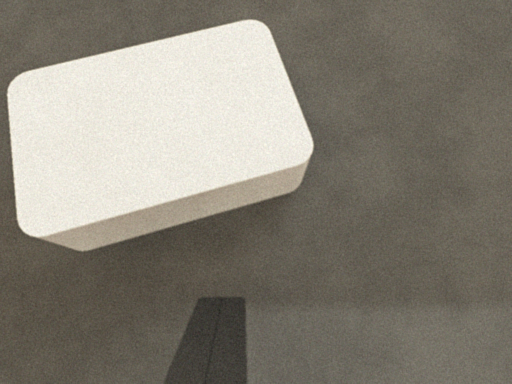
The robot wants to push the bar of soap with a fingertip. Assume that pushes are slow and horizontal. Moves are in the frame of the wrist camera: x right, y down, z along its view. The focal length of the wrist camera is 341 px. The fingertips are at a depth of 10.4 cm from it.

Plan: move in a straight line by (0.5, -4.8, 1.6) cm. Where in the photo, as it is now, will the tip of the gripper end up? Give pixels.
(241, 153)

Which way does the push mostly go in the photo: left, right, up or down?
up

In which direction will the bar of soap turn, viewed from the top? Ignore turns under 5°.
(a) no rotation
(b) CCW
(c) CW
b

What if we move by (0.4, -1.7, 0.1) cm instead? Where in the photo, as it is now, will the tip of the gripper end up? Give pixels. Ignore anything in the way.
(235, 247)
